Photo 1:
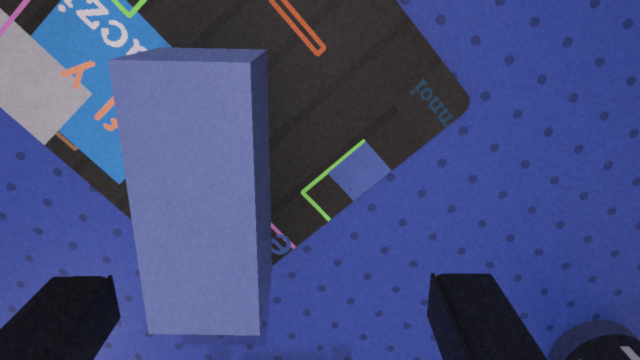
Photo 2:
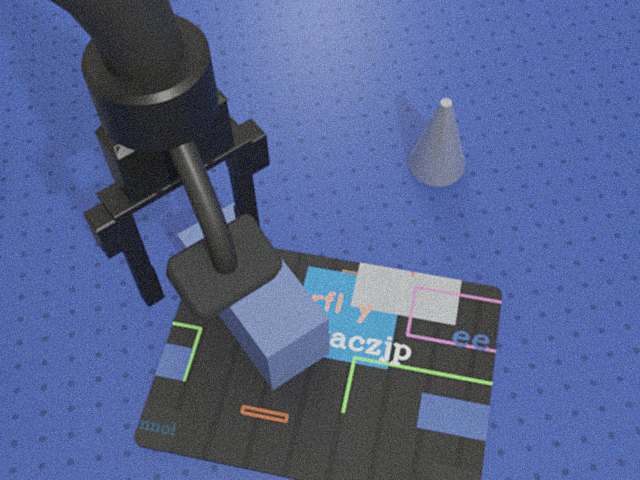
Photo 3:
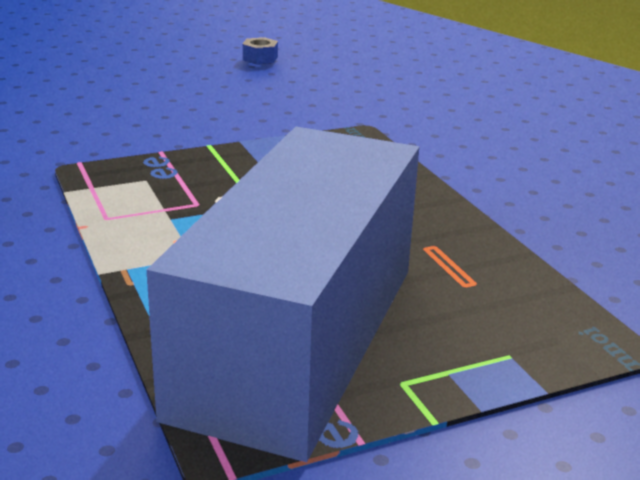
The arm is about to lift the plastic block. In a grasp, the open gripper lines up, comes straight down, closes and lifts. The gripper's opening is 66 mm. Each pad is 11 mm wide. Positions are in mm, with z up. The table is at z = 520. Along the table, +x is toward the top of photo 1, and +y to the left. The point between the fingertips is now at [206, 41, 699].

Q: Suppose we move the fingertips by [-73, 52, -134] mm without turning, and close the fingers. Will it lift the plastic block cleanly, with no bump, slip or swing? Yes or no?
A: Yes

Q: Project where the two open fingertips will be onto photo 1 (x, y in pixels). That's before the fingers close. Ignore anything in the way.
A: [148, 260] and [267, 259]

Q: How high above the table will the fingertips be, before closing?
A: 45 mm

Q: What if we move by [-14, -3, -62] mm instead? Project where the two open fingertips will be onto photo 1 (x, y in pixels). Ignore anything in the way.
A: [207, 221] and [393, 220]

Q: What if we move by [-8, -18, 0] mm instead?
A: [204, 327] and [506, 325]

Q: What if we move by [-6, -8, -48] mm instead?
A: [209, 221] and [417, 219]
